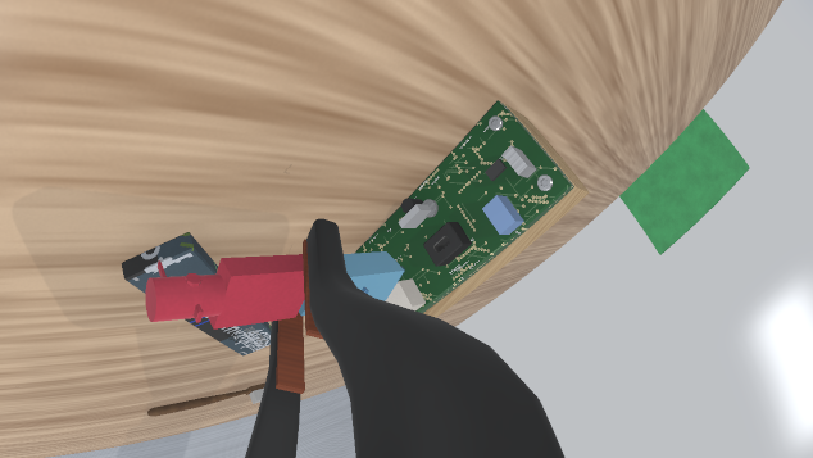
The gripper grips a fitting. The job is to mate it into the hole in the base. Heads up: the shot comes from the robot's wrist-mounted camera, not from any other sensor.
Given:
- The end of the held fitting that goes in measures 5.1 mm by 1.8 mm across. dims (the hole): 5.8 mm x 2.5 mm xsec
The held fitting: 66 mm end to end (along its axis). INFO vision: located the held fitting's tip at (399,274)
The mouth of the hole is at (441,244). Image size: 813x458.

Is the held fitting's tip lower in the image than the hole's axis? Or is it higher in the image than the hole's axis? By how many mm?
Lower, 7.2 mm
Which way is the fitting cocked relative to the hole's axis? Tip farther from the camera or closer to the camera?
Closer
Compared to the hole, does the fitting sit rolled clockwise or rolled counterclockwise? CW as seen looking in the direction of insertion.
Counterclockwise
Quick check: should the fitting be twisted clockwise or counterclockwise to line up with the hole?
clockwise
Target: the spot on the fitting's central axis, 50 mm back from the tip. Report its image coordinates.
(230,293)
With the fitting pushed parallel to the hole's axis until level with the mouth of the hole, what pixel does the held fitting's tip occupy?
(442,267)
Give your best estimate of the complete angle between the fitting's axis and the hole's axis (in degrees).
2.2°
